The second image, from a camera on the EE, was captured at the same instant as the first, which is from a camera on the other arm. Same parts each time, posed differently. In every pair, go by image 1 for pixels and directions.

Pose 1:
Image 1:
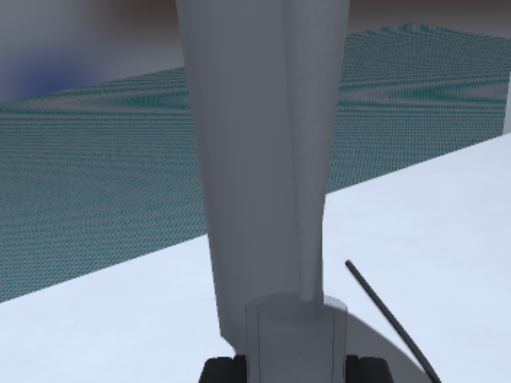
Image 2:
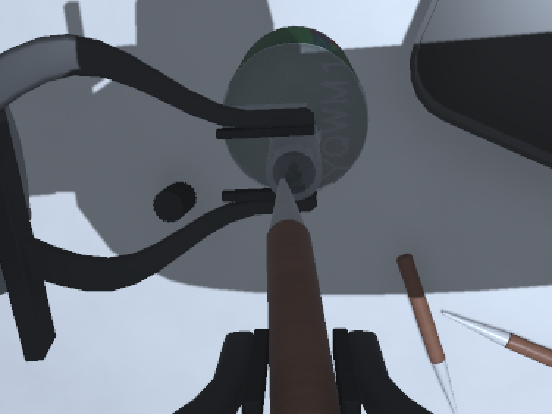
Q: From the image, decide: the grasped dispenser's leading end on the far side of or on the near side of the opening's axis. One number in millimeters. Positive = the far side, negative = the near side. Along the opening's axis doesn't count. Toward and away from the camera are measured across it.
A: -3.0
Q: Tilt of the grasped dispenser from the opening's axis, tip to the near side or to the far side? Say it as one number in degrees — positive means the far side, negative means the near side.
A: -3
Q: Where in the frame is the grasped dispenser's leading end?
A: (306, 299)
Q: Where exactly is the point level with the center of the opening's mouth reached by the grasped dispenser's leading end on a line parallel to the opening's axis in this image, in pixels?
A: (306, 315)

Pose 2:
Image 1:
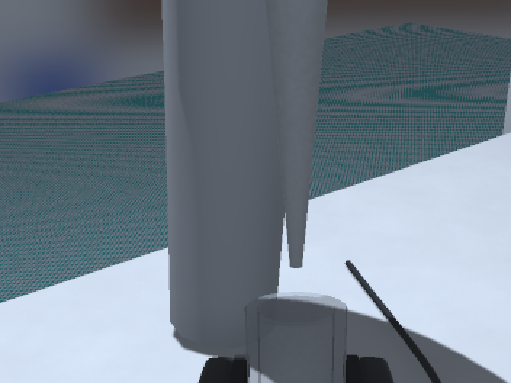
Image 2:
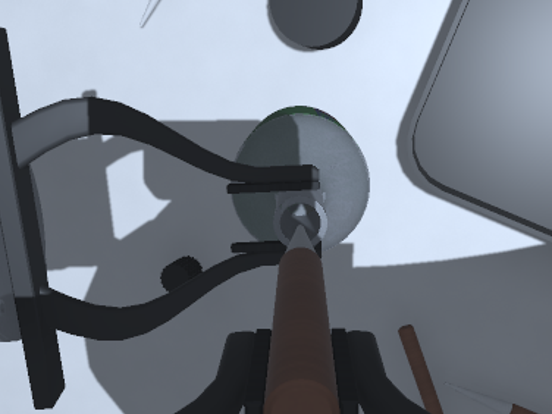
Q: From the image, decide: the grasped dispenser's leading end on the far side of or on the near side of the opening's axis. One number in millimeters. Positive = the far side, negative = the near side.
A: 0.0
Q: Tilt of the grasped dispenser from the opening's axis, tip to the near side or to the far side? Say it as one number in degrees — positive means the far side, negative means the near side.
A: 0
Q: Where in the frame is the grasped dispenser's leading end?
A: (296, 266)
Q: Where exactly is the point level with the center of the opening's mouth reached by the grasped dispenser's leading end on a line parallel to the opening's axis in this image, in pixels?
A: (296, 308)
